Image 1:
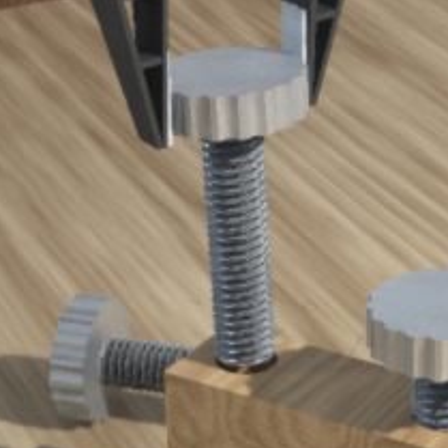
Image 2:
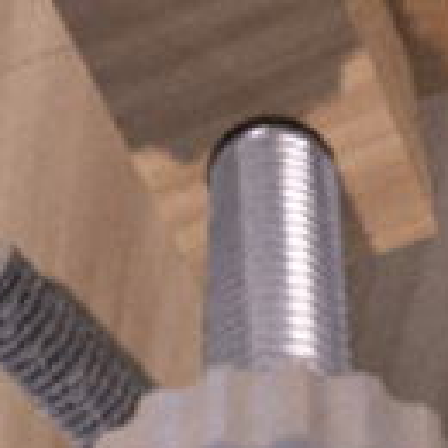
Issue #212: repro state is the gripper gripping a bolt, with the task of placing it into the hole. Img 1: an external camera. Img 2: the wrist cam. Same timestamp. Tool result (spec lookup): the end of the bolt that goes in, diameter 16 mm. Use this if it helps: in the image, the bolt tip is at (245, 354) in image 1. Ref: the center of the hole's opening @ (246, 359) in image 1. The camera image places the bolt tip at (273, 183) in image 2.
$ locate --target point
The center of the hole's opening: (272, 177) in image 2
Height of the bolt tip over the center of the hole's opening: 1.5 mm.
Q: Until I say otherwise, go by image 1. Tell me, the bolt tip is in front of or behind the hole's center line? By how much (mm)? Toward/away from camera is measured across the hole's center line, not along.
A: 0.1 mm in front
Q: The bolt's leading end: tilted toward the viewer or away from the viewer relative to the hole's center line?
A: toward
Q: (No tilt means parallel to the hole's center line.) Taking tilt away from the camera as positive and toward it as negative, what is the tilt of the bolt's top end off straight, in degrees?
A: +2°
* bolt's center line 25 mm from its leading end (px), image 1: (240, 265)
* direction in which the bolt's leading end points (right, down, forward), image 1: [0.10, 0.88, 0.47]
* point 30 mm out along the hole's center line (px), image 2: (273, 300)
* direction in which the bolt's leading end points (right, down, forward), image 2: [0.00, -0.66, 0.76]
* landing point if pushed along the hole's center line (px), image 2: (273, 177)
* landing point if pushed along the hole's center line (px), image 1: (245, 359)
